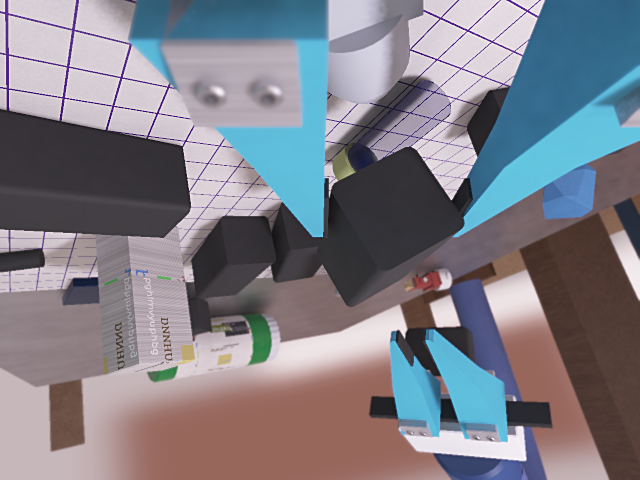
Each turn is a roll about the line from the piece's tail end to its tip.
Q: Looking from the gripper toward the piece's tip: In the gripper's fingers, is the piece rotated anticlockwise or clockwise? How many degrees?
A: 30° anticlockwise
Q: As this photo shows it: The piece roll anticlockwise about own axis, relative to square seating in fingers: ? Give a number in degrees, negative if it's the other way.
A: 30
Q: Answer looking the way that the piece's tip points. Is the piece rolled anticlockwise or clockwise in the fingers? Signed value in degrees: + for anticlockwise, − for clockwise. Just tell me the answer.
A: 30
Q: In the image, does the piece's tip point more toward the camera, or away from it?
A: away
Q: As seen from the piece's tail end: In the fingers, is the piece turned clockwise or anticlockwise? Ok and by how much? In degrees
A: 30° anticlockwise
